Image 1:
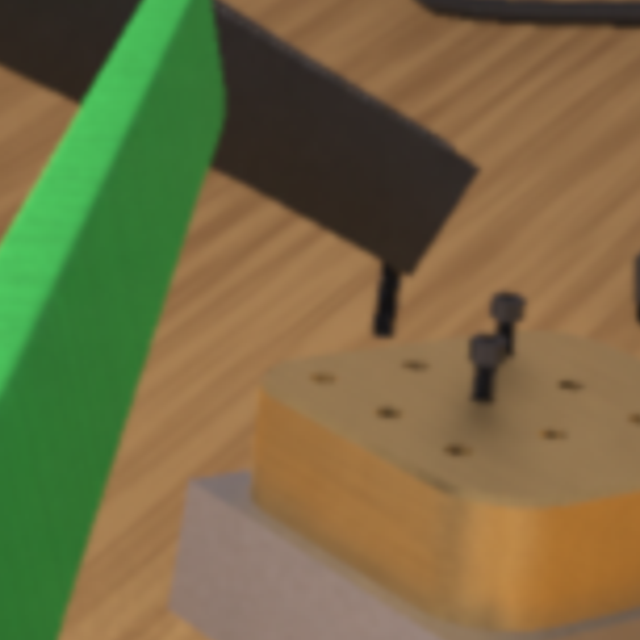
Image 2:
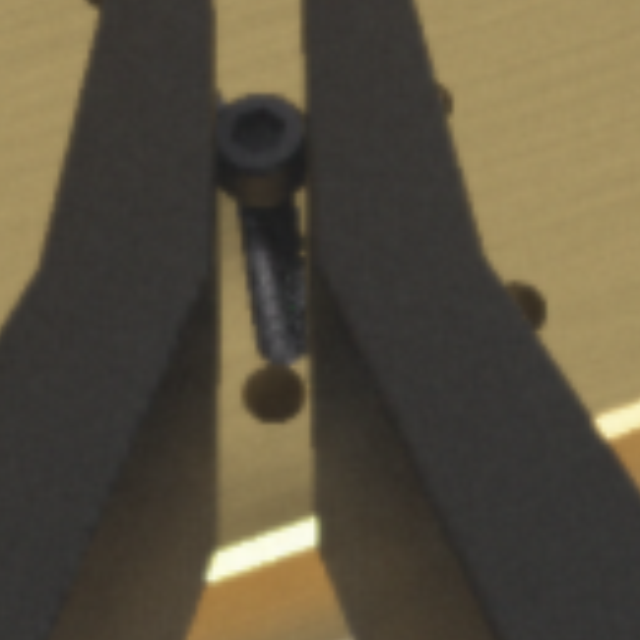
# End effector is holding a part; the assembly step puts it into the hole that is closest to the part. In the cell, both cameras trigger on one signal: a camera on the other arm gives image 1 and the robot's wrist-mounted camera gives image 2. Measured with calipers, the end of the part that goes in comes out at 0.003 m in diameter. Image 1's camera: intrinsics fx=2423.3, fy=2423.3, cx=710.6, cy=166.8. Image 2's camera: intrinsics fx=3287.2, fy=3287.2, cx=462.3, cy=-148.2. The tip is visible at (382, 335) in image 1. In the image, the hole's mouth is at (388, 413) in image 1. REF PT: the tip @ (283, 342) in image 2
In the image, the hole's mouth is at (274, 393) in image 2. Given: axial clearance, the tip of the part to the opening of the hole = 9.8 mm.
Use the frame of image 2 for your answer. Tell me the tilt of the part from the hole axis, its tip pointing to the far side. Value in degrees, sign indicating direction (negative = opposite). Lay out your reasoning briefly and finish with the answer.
If it were straight, the part would be seen about 27° from end-on
It's seen about 30° from end-on
Its back end leans 30 - 27 = 3° to the far side, so its tip points to the near side
Answer: -3
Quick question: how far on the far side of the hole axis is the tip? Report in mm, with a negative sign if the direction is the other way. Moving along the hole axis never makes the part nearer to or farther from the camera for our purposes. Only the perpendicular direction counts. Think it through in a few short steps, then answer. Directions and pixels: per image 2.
Image 2: tip at (283, 342), hole at (274, 393)
Image 1: tip at (382, 335), hole at (388, 413)
Let g be the gap along the axis, d the offset away from image 2's camera, and s the offset to the right in image 2
s ≈ 0.6 mm
In image 2 it looks 2.6 mm out along the axis: 0.44 g + 0.9 d = 2.6
In image 1 it looks 8.9 mm out along the axis: 0.95 g + 0.11 d - 0.3 s = 8.9
Solving: g = 9.8 mm, d = -1.9 mm
Answer: -1.9
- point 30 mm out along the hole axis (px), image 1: (413, 168)
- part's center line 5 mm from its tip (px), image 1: (388, 294)
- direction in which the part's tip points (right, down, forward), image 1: [-0.16, 0.98, 0.15]
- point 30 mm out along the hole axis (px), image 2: (261, 103)
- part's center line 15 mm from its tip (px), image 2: (264, 181)
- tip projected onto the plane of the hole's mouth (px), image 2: (286, 426)
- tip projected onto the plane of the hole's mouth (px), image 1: (374, 415)
